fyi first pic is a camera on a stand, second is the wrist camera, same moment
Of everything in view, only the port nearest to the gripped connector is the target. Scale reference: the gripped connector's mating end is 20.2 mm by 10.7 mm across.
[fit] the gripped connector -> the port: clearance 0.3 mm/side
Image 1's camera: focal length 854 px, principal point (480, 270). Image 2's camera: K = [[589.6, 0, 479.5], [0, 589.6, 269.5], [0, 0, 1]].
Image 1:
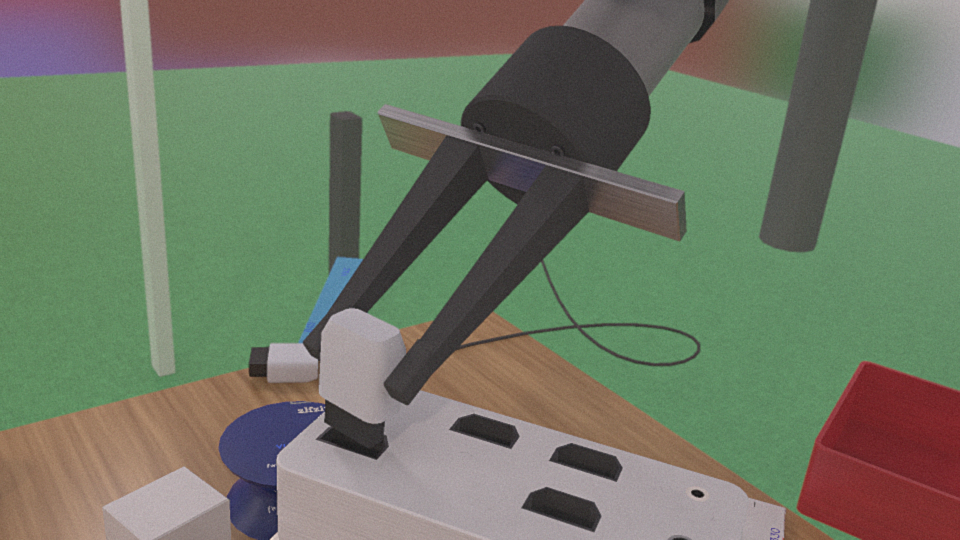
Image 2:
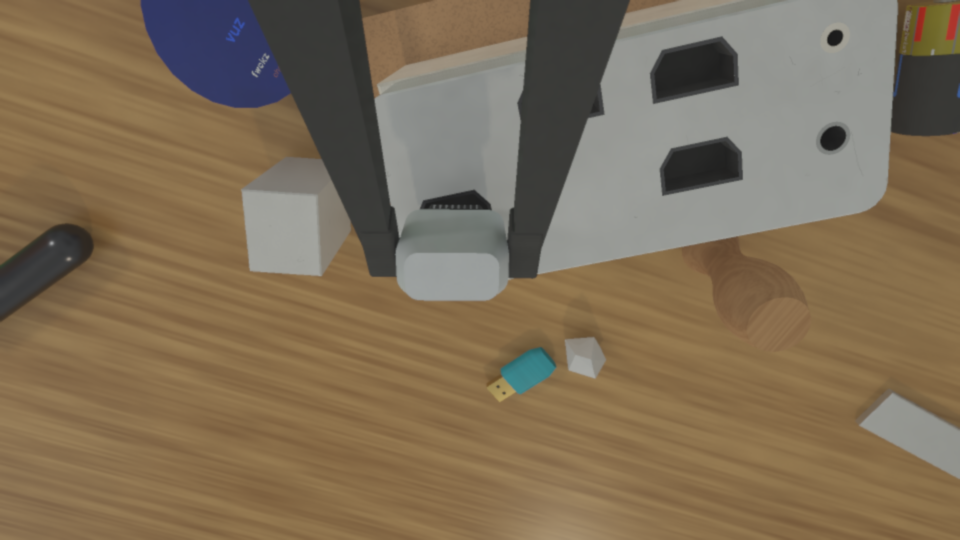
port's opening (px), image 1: (356, 439)
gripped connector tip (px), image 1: (357, 429)
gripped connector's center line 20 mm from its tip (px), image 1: (361, 377)
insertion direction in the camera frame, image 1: [-0.08, 0.91, 0.40]
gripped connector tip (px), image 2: (455, 222)
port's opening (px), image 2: (453, 216)
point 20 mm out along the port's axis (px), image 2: (449, 240)
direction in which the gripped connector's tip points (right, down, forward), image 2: [-0.01, -0.40, 0.92]
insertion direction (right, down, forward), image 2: [0.02, -0.41, 0.91]
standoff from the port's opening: 4.4 mm
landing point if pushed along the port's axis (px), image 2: (456, 217)
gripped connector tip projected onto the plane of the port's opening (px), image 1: (357, 440)
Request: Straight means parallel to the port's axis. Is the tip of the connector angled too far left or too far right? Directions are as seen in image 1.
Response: Too far left
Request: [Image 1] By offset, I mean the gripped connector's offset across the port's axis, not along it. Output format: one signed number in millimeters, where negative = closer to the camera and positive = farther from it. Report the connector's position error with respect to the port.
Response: -0.7
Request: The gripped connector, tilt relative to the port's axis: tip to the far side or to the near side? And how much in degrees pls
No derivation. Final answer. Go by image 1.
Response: far side, 1 degree
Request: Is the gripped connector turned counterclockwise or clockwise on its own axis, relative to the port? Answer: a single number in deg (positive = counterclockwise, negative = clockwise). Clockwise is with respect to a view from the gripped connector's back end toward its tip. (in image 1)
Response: -13
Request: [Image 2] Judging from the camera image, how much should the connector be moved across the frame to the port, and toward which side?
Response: 0.8 mm toward the left
